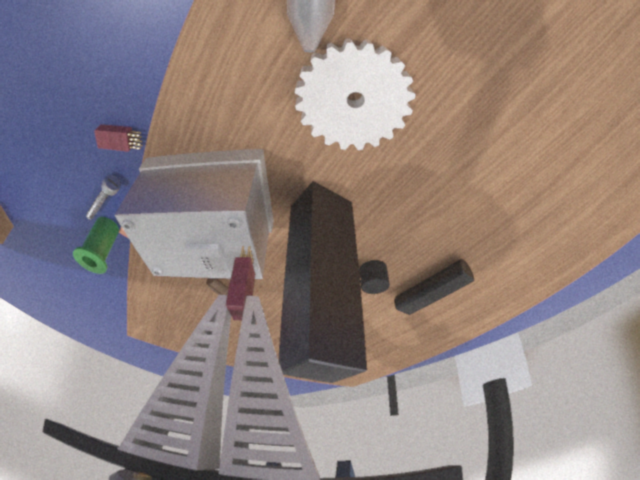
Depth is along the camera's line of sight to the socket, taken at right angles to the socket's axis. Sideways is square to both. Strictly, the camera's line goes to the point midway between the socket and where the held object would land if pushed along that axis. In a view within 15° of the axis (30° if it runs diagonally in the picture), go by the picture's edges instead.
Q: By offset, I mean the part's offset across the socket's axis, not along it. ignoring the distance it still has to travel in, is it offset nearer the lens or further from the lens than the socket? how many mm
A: nearer the lens, 23.7 mm

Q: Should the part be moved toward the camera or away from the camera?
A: away from the camera

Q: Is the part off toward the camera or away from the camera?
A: toward the camera

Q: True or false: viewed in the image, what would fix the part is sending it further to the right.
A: False

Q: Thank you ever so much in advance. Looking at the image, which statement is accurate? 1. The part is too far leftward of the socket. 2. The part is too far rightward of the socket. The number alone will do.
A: 2
